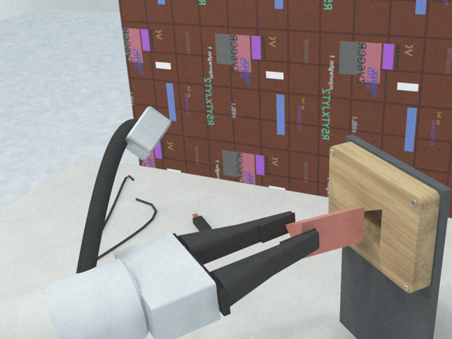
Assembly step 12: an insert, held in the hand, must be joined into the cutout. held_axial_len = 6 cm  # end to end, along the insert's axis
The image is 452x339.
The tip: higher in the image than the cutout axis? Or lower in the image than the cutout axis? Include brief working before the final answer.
Tip at (356, 219), cutout at (372, 223)
Gap along the axis ≈ 11.1 mm
Pushed straight in, it lands at (367, 216)
Its miss has a component of 8.9 px up in the image
Scale that way ≈ 1.15 px/mm
Offset = 8.9 / 1.15 = 7.7 mm
Answer: higher
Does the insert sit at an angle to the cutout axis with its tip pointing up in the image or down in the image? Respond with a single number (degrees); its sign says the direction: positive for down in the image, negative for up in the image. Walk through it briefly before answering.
Tip at (356, 219)
30 mm back along its center line: (327, 227)
If it were straight, that would be at (328, 228)
The difference has a component of 1.5 px up in the image
At about 1.18 px/mm, that's 1.5 / 1.18 = 1.3 mm
Its tail end leans asin(1.3 / 30) = 2° that way, so its tip points down in the image
Answer: 2
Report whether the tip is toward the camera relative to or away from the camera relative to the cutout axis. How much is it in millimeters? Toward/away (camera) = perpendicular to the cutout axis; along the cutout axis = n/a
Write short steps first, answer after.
Tip at (356, 219), cutout at (372, 223)
Gap along the axis ≈ 11.1 mm
Pushed straight in, it lands at (367, 216)
Its miss has a component of 2.2 px away from the camera
Scale that way ≈ 0.63 px/mm
Offset = 2.2 / 0.63 = 3.5 mm
Answer: away, 3.5 mm
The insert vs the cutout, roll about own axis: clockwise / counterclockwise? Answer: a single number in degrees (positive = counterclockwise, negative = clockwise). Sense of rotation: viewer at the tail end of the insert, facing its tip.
1
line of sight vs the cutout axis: 57°
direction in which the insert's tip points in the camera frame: [0.93, -0.20, 0.32]
